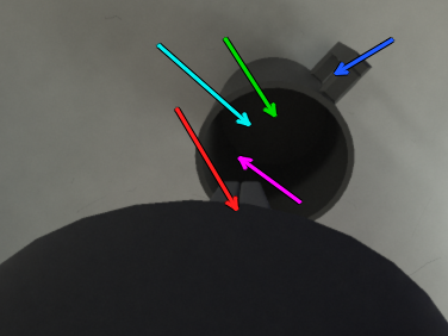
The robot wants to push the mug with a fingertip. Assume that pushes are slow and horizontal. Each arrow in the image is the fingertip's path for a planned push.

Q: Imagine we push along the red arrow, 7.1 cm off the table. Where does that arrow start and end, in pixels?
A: From (177, 109) to (236, 208)

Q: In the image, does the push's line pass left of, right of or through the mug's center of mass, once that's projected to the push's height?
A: Left of it

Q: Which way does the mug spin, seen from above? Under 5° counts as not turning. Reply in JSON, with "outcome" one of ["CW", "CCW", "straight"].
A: {"outcome": "CCW"}
